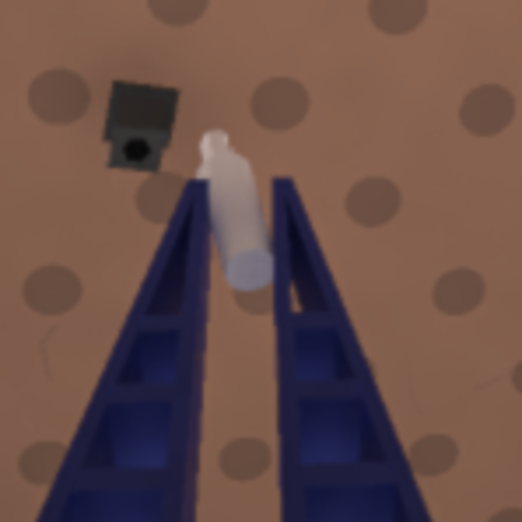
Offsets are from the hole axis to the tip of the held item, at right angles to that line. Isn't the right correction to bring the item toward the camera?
No
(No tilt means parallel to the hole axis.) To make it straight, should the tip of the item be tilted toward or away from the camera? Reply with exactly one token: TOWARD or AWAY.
TOWARD
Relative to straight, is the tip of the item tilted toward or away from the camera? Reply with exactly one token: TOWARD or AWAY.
AWAY
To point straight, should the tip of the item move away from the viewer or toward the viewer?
toward
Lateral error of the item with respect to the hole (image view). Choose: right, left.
Right
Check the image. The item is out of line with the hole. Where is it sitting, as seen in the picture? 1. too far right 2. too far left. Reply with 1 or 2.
1
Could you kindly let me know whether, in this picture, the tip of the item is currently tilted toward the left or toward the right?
The tip is tilted toward the left.
